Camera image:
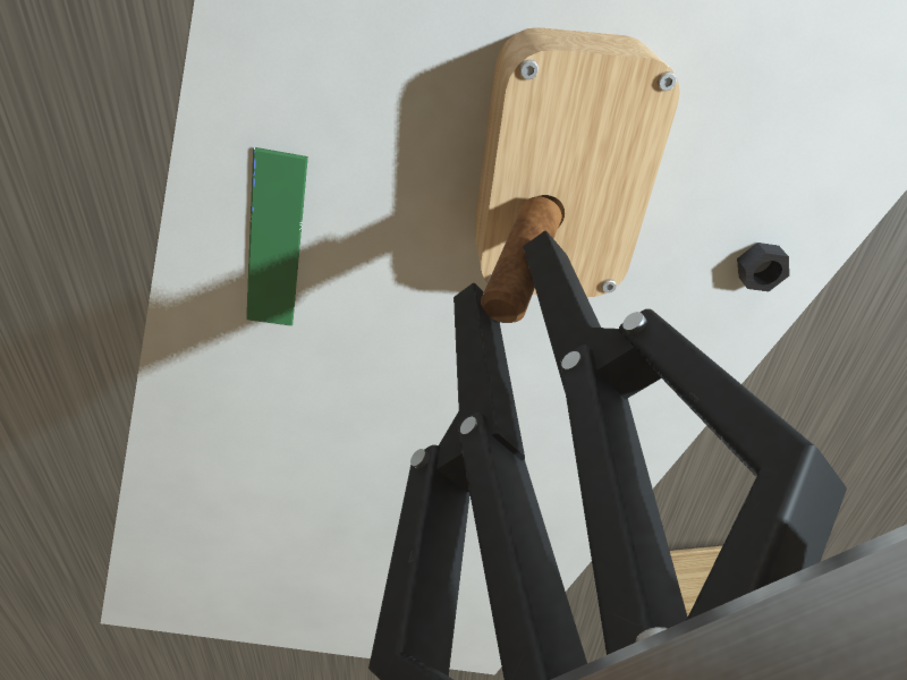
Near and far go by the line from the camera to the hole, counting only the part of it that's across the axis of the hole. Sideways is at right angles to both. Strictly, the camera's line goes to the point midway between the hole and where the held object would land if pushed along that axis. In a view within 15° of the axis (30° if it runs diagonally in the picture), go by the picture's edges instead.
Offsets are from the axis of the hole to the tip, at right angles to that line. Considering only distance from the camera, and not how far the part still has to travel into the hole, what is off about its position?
It is too close to the camera
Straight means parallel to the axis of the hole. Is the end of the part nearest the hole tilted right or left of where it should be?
right
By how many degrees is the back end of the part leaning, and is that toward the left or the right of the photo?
27.4°, toward the left.
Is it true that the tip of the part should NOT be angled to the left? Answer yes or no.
no
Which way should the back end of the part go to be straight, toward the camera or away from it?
Toward the camera, by 5.0°.
